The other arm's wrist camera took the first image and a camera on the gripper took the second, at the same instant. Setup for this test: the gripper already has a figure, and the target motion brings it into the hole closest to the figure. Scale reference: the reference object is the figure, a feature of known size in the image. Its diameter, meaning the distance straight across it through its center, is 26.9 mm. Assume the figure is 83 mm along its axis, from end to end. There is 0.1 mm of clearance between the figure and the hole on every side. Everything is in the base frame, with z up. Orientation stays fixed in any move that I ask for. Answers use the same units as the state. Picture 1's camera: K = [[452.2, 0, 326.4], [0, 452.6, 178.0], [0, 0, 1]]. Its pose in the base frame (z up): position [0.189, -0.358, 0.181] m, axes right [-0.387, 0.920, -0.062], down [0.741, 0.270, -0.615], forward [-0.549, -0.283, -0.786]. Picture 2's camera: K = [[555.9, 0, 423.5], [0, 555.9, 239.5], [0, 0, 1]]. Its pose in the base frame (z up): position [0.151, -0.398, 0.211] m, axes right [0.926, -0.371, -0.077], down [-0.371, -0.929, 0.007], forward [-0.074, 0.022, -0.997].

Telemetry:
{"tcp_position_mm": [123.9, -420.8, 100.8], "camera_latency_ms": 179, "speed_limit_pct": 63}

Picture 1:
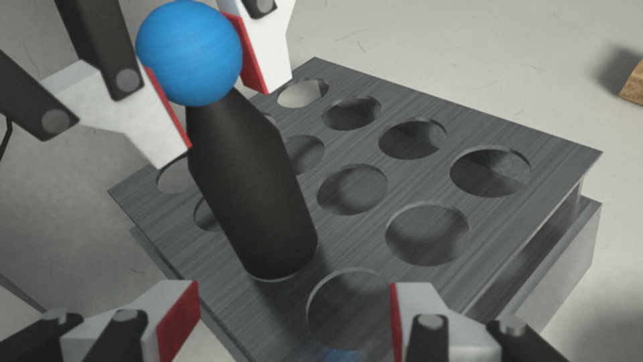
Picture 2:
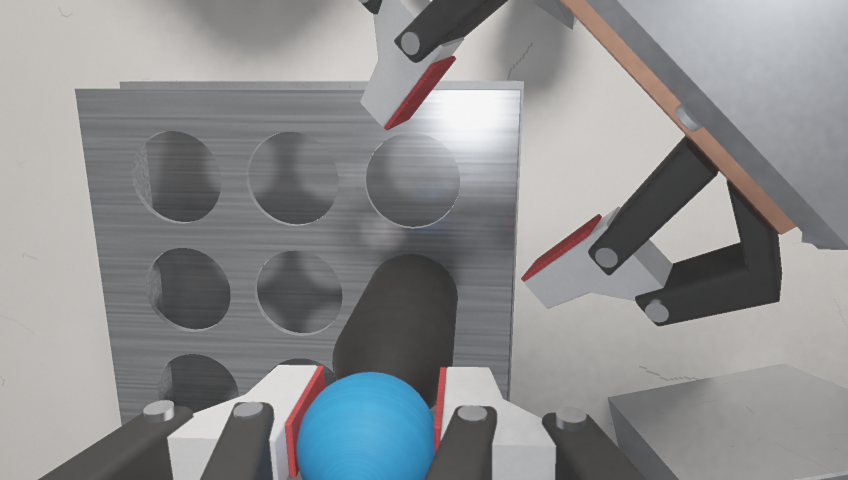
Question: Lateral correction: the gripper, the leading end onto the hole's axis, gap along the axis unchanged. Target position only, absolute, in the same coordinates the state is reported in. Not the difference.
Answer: [123.9, -420.8, 100.8]

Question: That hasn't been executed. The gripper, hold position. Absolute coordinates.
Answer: [123.9, -420.8, 100.8]
